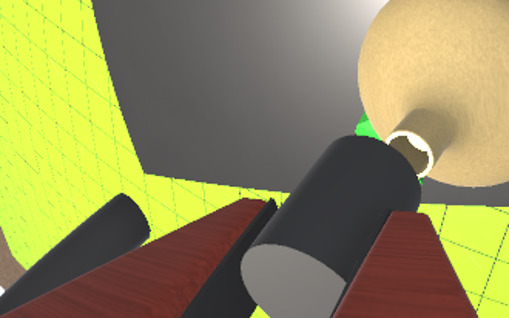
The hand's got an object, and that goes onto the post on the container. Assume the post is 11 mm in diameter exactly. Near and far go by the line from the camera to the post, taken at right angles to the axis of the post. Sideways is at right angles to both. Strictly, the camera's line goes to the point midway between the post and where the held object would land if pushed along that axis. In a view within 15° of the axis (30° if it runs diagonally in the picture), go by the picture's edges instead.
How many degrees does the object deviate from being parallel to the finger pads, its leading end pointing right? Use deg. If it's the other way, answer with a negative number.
0

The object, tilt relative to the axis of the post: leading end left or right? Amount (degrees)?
left, 4°

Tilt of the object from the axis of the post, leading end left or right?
left

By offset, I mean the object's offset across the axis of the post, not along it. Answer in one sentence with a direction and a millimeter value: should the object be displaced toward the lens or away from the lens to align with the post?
It should be displaced 11.8 mm away from the lens.

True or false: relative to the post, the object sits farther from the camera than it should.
False
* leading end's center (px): [370, 182]
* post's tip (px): [407, 155]
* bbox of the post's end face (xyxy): [383, 130, 433, 179]
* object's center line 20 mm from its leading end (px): [315, 275]
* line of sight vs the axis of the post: 38°
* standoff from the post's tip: 25.5 mm
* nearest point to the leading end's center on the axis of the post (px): [351, 233]
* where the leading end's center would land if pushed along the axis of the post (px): [428, 109]
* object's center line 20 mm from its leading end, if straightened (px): [303, 269]
